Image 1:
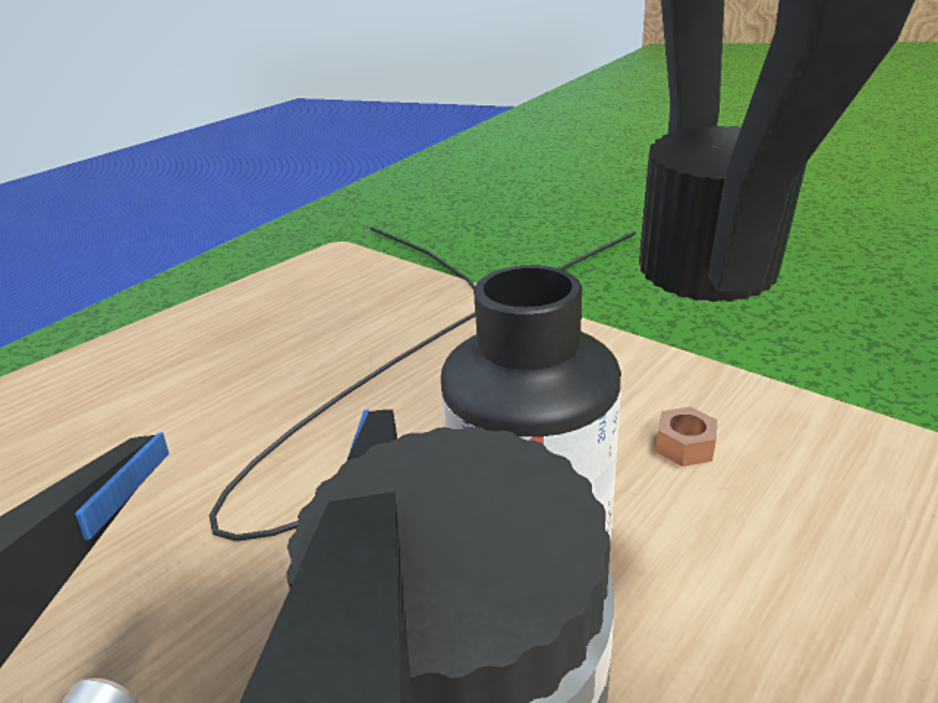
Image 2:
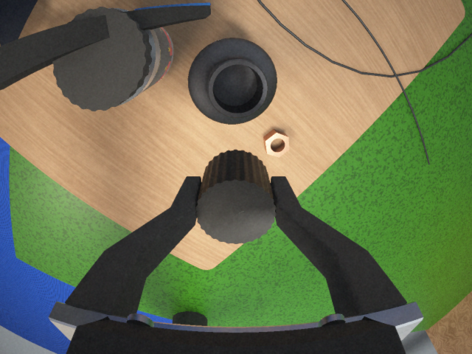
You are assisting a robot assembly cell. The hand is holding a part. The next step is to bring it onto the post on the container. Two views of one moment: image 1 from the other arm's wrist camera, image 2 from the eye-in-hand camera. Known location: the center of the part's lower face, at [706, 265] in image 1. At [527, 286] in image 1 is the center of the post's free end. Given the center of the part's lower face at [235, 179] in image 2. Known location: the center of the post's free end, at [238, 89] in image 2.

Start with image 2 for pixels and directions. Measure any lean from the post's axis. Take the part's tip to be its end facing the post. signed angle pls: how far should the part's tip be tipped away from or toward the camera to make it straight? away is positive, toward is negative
-2°

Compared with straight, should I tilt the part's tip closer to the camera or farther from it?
Closer to the camera.

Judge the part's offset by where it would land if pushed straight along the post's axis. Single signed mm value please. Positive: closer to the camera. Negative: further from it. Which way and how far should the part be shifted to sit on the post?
39.4

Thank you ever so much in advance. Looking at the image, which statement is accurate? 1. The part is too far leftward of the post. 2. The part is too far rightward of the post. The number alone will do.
1

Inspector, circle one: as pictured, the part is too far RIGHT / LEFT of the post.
Left
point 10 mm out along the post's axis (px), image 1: [526, 246]
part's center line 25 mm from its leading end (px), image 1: [724, 160]
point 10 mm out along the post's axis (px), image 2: [241, 93]
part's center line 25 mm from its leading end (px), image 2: [235, 211]
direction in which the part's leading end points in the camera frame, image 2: [0.00, -0.48, 0.88]
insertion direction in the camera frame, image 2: [-0.10, -0.49, 0.87]
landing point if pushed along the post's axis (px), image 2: [235, 176]
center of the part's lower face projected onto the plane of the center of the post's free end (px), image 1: [705, 277]
